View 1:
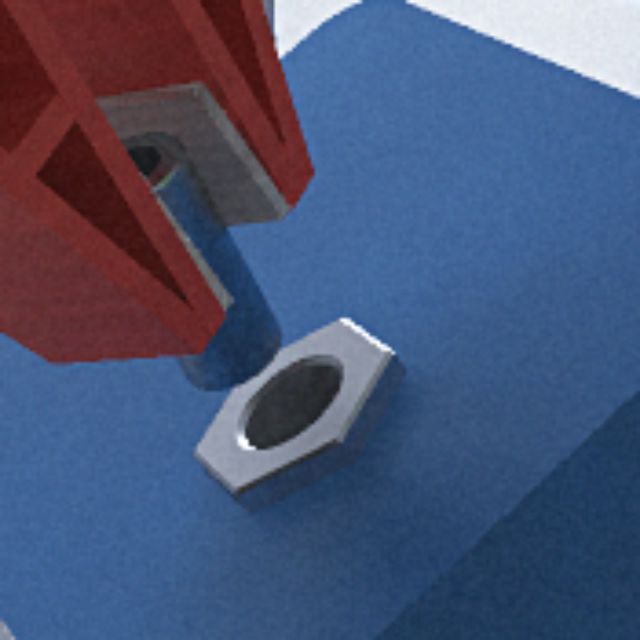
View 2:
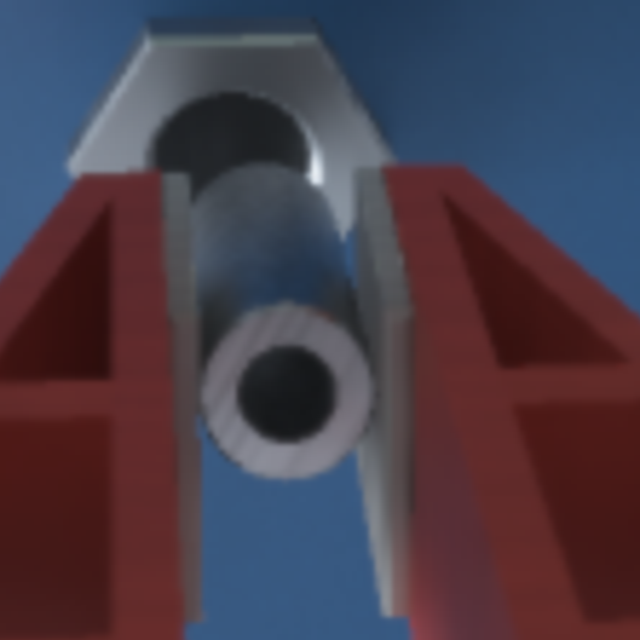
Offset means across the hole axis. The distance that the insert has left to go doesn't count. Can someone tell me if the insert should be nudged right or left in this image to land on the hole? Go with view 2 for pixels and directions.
It should be nudged left.
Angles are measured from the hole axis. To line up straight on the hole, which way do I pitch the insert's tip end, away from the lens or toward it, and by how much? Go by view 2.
Toward the lens, 13.0°
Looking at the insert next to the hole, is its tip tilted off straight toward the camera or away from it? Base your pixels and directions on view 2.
Its tip is tilted off away from the camera.
